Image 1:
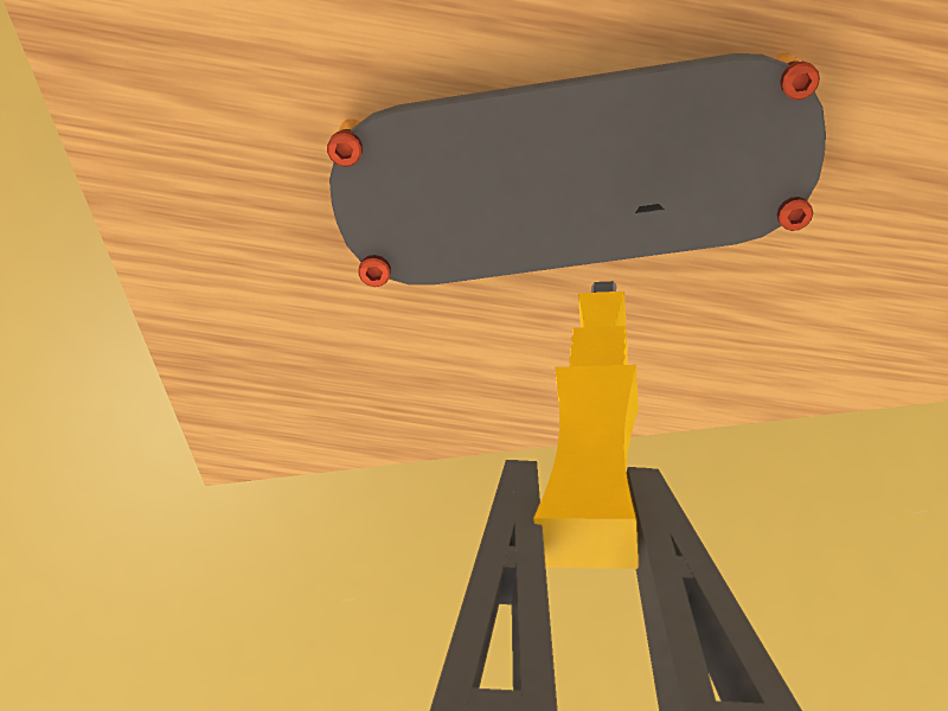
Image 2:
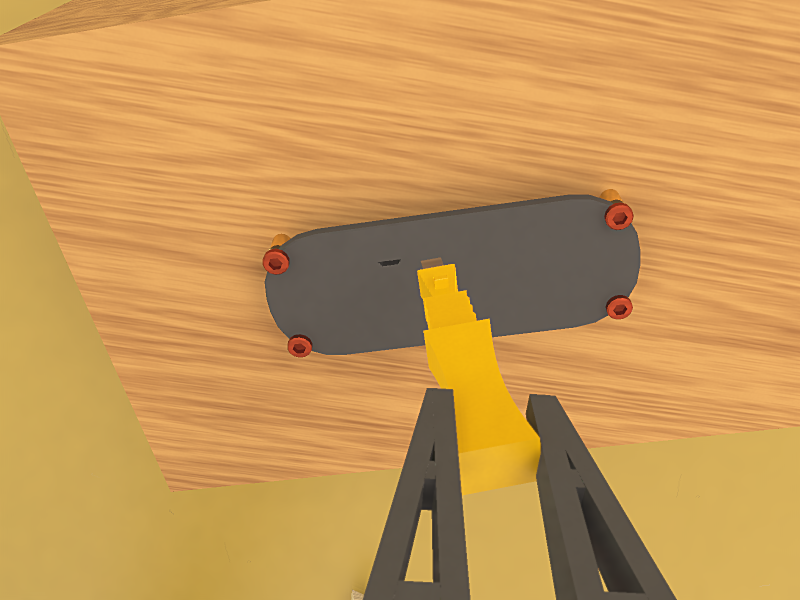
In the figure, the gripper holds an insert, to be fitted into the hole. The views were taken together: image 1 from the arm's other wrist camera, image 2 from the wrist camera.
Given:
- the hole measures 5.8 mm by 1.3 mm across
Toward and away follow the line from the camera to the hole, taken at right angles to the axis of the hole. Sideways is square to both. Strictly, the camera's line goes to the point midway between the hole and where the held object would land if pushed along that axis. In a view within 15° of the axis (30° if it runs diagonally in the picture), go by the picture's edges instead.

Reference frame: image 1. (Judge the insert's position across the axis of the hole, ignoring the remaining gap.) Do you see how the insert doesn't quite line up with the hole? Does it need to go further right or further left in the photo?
It needs to go further right.

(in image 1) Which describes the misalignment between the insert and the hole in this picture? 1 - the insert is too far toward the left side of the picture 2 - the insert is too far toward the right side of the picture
1

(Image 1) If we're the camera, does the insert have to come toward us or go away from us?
toward us

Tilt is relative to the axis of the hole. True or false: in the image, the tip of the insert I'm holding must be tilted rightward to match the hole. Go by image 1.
False

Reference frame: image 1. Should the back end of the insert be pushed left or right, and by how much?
Right, 8°
